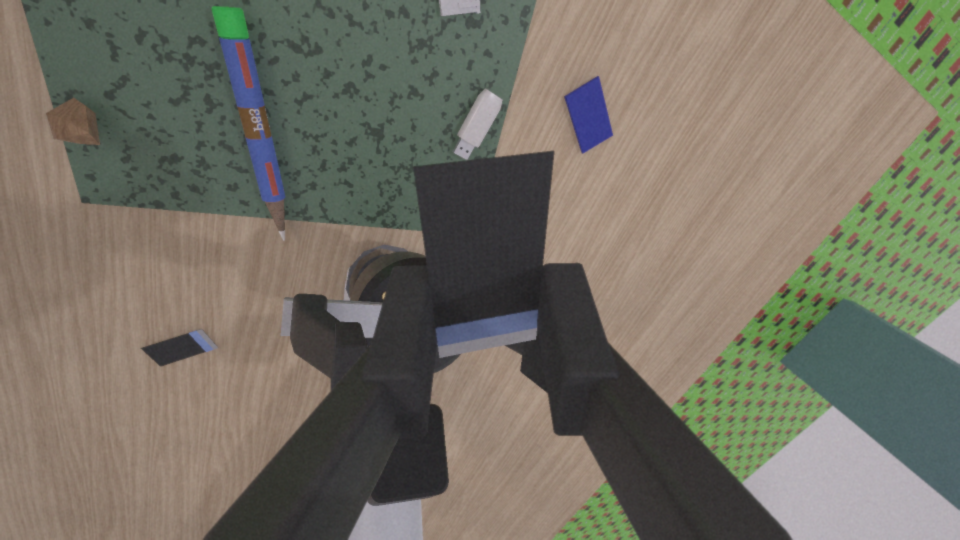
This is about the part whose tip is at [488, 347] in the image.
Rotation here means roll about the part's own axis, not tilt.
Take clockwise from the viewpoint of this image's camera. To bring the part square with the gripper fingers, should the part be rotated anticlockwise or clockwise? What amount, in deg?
clockwise, 13°
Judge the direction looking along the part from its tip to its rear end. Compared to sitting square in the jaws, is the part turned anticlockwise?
no
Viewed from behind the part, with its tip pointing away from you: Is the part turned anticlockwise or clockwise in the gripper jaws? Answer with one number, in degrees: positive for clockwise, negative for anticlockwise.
-13
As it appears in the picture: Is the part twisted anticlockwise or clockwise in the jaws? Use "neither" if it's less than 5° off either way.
anticlockwise
